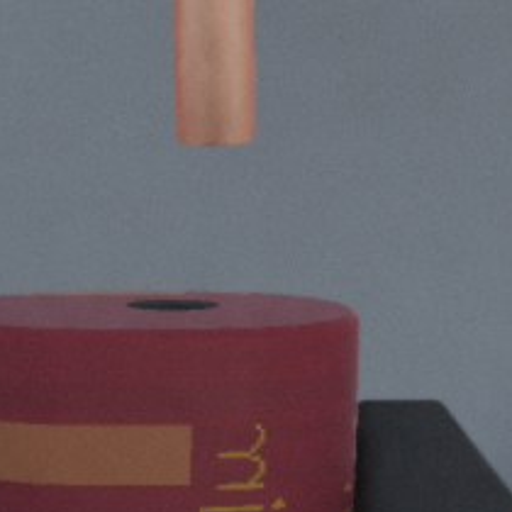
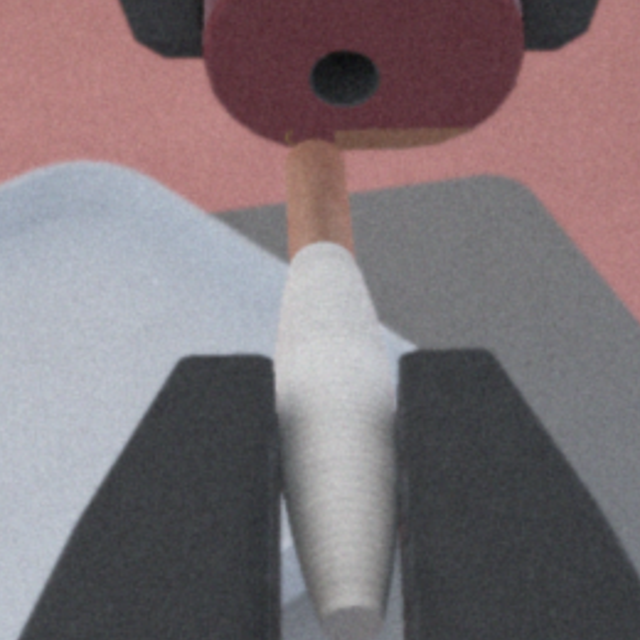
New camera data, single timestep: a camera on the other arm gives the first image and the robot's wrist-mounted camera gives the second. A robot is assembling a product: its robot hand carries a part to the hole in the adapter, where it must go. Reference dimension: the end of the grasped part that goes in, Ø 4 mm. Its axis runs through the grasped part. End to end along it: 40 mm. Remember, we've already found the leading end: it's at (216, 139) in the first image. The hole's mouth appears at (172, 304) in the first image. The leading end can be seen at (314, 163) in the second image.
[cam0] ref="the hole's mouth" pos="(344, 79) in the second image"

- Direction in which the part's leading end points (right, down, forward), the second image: [-0.07, -0.75, 0.66]
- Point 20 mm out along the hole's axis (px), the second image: (352, 292)
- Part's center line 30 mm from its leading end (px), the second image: (341, 490)
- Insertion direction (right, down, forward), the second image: [-0.03, -0.82, 0.57]
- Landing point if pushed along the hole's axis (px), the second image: (312, 80)
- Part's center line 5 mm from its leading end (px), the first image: (213, 37)
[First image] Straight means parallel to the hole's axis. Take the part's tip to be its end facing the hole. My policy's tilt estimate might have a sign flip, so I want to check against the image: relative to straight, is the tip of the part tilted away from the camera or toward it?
The tip is tilted away from the camera.
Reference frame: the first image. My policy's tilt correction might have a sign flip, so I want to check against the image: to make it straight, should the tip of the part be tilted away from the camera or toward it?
The tip should be tilted toward the camera.
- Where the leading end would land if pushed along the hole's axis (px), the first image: (214, 304)
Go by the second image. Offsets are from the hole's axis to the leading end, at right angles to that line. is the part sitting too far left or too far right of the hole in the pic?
too far left
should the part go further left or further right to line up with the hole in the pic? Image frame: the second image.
further right
